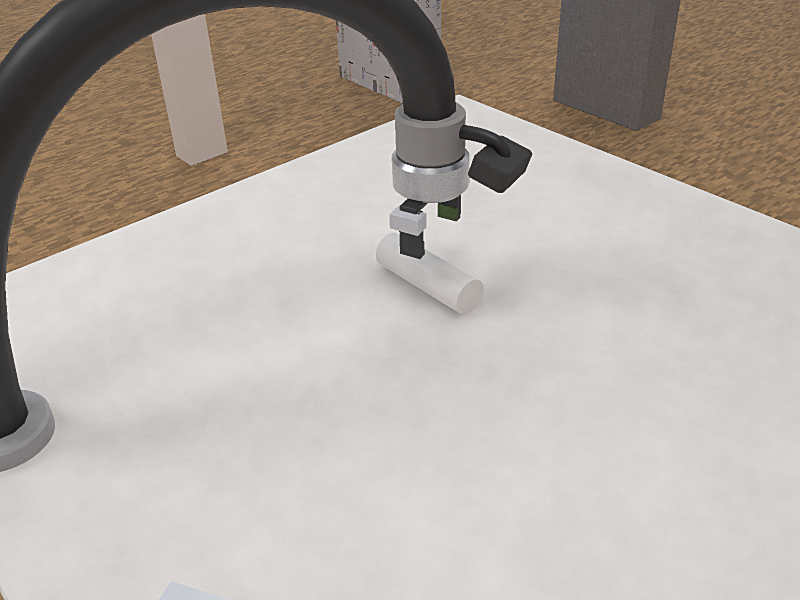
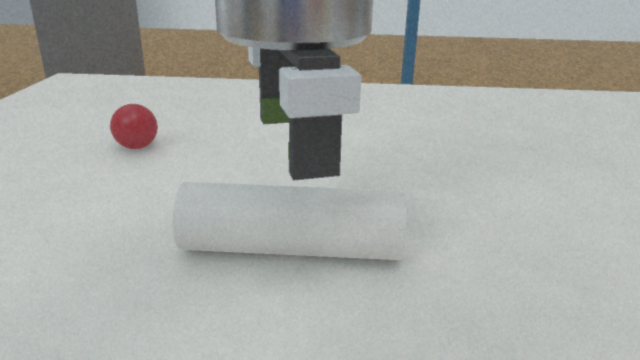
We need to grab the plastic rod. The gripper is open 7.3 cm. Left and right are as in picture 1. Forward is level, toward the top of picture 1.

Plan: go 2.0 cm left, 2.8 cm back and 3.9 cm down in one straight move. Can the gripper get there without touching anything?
No.
